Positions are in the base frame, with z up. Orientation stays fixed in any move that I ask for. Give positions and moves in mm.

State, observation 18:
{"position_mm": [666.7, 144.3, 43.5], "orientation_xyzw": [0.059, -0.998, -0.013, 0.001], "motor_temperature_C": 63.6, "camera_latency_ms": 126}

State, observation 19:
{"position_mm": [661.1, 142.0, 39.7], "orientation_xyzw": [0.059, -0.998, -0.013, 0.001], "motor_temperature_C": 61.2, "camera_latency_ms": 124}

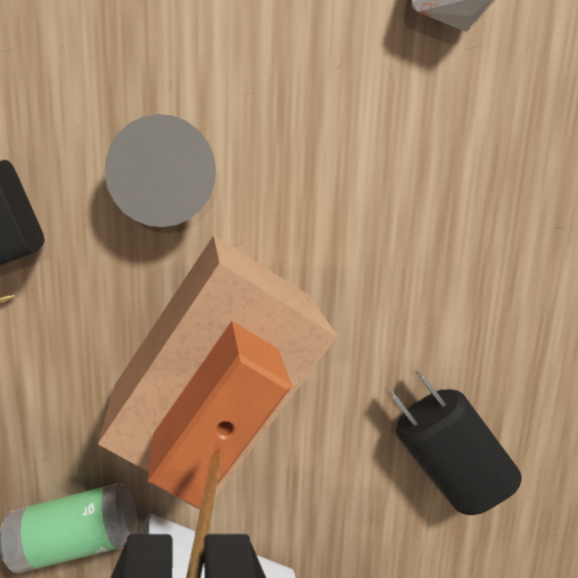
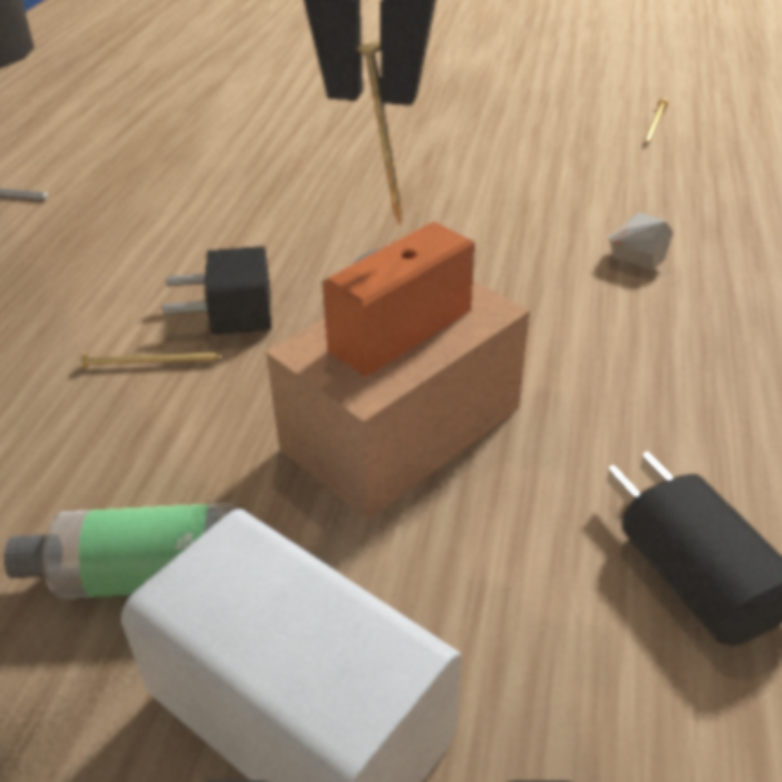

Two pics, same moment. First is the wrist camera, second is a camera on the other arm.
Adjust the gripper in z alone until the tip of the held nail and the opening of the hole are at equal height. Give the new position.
[661.1, 142.0, 30.4]

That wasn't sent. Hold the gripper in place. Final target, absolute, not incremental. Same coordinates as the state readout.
[661.1, 142.0, 39.7]
